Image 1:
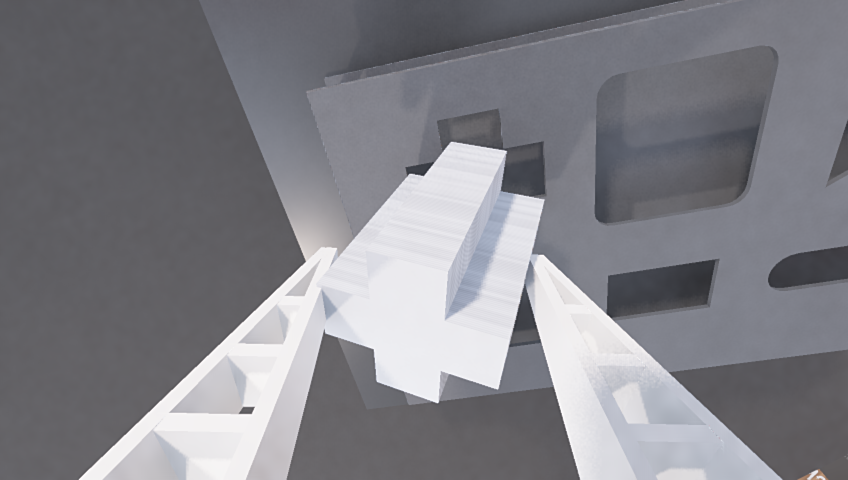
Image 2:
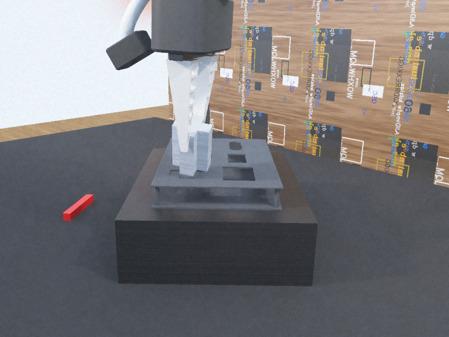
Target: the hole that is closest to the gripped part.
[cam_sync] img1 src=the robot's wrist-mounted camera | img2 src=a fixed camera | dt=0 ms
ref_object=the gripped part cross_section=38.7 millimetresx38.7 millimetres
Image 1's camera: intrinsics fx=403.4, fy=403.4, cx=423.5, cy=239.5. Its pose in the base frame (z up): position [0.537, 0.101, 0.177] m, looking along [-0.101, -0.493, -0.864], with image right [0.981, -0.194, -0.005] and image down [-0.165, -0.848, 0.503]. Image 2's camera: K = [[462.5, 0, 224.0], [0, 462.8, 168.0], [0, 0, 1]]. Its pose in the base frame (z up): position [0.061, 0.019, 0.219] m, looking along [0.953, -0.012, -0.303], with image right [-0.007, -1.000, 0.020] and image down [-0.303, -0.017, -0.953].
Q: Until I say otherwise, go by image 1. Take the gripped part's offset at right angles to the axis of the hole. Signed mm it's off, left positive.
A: 4 mm
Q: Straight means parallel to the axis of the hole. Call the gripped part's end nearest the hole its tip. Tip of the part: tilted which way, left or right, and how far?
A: 20.9° to the right
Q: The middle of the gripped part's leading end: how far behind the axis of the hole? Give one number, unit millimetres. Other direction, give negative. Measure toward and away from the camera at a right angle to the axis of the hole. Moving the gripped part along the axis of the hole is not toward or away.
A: 3
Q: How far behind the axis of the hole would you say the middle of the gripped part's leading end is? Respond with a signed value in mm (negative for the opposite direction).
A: 3
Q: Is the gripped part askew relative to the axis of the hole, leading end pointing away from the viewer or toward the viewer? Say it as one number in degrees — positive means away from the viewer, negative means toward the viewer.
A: -0.2
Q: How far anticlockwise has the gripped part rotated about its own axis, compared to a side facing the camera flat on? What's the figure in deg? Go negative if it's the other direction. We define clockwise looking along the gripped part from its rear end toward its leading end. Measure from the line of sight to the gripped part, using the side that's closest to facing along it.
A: 17.7
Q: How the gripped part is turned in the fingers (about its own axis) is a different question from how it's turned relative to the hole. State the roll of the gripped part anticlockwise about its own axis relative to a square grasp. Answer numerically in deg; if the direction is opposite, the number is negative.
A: 1.3
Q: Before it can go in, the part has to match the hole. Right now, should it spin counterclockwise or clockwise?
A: counterclockwise
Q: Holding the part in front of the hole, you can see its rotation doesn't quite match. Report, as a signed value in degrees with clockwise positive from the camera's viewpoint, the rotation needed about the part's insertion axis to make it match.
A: -13.5 degrees
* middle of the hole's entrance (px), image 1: (477, 182)
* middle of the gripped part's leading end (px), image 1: (471, 208)
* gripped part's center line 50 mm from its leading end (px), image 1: (406, 335)
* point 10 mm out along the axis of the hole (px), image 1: (481, 195)
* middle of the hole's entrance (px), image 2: (188, 172)
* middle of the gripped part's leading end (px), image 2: (191, 164)
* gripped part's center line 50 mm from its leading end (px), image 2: (192, 125)
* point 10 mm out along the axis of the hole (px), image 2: (188, 163)
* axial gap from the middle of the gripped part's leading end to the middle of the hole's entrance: 11 mm
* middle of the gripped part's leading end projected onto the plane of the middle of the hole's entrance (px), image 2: (191, 173)
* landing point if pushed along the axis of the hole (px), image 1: (468, 193)
